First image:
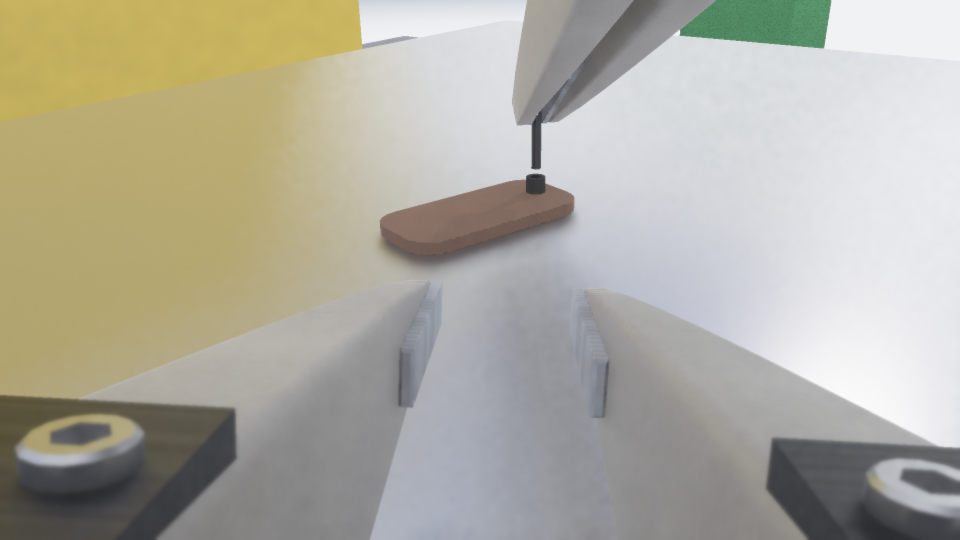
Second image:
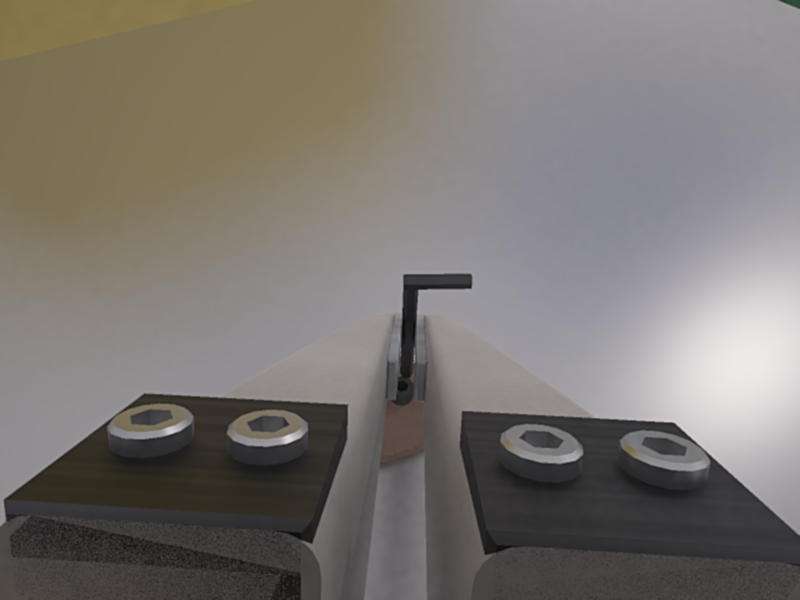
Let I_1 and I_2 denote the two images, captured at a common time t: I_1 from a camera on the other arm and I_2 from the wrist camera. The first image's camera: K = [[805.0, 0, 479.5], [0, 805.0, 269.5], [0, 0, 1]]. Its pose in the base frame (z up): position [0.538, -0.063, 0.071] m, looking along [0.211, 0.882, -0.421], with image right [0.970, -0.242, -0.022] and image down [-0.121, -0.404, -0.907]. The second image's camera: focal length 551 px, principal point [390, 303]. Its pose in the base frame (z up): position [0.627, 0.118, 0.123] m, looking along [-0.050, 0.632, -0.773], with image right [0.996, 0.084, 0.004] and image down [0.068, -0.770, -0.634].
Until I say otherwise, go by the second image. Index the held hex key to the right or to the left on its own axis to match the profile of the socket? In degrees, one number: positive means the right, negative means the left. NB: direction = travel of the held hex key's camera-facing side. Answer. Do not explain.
16.6

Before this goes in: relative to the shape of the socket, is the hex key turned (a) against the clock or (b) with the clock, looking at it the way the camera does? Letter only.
b

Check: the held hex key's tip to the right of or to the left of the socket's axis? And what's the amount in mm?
right, 1 mm

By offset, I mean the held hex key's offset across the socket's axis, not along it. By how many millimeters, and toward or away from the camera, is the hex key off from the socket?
3 mm away from the camera.

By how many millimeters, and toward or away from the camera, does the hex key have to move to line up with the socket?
3 mm toward the camera.
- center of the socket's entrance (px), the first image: [535, 176]
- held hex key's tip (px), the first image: [536, 168]
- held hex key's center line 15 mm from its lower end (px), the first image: [536, 128]
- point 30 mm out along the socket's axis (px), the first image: [536, 94]
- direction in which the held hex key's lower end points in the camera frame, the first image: [0.02, 0.91, 0.42]
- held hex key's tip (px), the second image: [406, 373]
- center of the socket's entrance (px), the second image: [401, 386]
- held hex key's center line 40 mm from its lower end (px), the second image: [410, 287]
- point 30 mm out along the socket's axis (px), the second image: [404, 326]
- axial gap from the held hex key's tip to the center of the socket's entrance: 2 mm
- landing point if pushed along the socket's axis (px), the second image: [406, 377]
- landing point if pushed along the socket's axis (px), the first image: [536, 173]

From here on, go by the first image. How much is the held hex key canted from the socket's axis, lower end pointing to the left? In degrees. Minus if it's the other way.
0.1

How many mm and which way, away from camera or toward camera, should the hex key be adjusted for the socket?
3 mm toward the camera.
